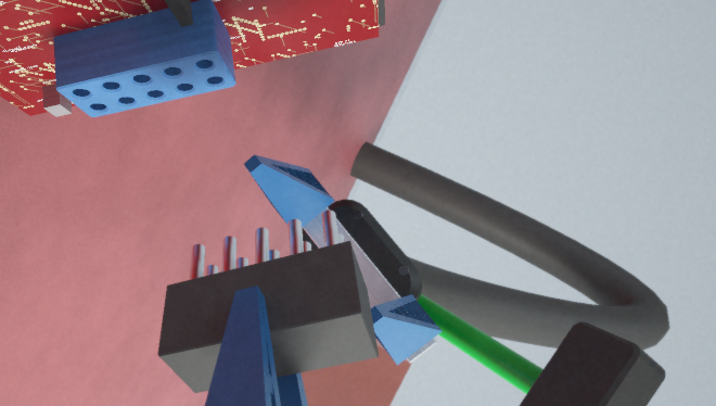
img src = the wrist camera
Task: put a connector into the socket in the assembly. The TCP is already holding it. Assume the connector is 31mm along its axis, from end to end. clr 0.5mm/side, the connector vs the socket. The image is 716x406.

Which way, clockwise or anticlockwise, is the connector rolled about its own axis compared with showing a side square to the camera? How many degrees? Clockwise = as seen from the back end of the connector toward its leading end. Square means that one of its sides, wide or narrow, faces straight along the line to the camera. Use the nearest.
19° anticlockwise
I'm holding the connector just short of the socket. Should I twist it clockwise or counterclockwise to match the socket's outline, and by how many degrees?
Clockwise, 5 degrees.
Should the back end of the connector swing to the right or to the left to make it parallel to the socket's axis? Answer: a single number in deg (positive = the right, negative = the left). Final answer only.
7
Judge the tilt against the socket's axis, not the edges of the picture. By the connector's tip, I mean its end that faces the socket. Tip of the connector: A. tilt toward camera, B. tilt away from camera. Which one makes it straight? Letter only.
A
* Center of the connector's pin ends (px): [267, 243]
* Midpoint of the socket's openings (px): [148, 87]
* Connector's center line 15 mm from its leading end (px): [268, 293]
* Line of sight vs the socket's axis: 61°
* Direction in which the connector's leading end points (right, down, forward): [-0.04, -0.75, 0.66]
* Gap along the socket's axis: 42.7 mm
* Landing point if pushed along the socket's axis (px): [246, 79]
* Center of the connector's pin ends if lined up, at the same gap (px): [163, 254]
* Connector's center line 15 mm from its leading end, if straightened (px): [275, 305]
